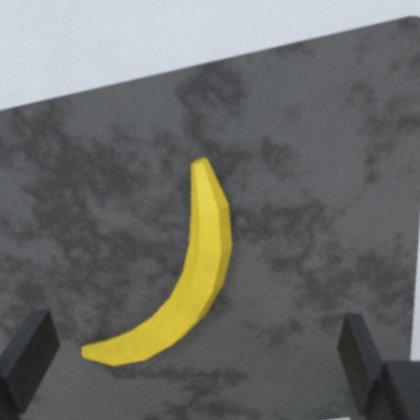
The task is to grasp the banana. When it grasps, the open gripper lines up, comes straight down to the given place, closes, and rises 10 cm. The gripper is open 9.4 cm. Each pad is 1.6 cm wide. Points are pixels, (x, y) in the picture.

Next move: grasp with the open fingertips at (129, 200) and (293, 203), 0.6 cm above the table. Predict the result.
It's held firmly, and lifts cleanly.
